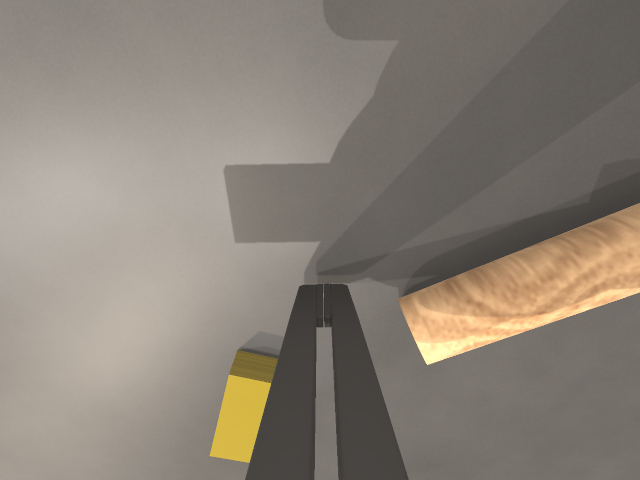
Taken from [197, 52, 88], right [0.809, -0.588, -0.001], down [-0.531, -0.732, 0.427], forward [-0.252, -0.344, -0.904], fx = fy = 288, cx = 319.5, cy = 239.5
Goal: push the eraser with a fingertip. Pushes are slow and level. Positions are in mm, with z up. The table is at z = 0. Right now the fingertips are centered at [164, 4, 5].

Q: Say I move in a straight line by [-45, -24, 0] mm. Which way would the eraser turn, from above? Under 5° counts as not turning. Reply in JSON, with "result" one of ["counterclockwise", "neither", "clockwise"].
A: {"result": "neither"}

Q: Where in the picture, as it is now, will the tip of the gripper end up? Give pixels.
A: [269, 379]

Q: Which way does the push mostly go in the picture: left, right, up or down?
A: down

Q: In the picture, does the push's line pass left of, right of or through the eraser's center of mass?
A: Through it
